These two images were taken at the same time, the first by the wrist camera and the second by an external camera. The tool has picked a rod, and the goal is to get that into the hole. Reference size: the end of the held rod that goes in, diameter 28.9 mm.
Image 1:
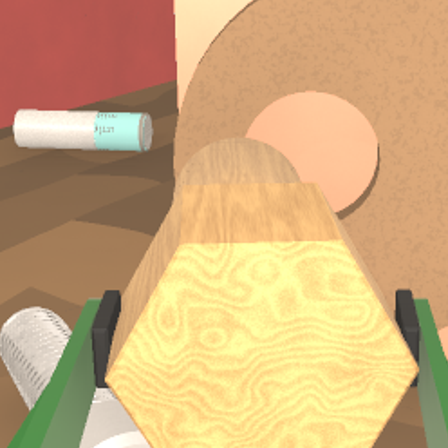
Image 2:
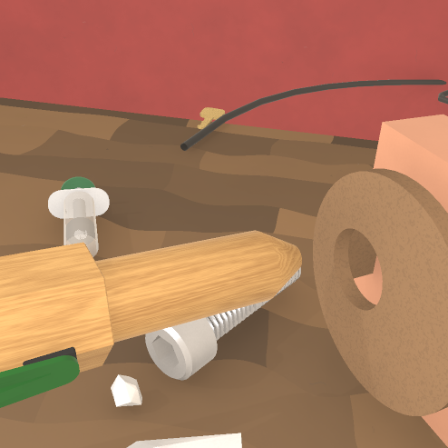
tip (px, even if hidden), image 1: x=236, y=185
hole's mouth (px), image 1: x=310, y=160
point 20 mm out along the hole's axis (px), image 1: x=311, y=183
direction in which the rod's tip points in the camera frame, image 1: [-0.08, -0.30, 0.95]
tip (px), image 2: x=294, y=257
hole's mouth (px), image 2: x=356, y=269
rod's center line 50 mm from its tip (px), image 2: x=186, y=282
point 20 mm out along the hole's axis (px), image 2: x=315, y=280
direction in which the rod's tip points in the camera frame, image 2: [0.83, -0.14, 0.54]
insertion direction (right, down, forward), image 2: [0.88, -0.16, 0.45]
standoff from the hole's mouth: 19.8 mm
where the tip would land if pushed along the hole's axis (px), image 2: x=333, y=248
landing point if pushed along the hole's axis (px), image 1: x=240, y=163
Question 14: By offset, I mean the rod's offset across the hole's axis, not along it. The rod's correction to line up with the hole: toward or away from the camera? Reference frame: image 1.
Toward
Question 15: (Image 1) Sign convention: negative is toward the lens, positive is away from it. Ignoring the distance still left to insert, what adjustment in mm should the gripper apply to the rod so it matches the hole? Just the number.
-1.8
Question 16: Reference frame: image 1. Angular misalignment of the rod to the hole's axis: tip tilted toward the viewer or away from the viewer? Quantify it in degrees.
away, 4 degrees
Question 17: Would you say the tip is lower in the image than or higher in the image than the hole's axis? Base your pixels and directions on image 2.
higher
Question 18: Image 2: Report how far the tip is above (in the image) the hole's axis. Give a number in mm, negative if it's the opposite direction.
11.1
